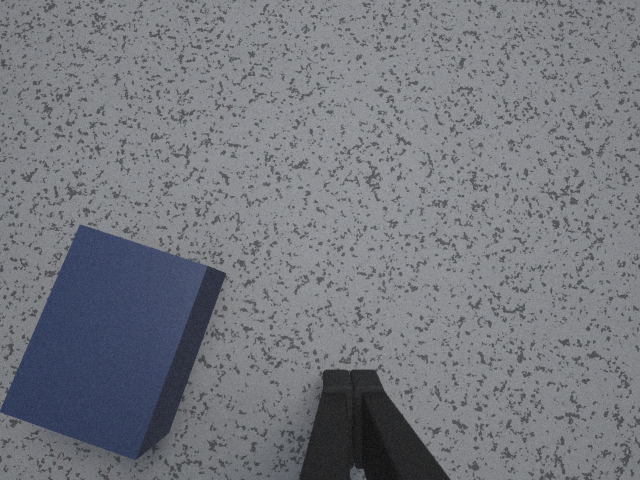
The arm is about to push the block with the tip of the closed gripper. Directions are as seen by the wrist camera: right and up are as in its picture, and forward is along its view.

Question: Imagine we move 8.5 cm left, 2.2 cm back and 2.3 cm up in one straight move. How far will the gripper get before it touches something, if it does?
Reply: About 4.6 cm
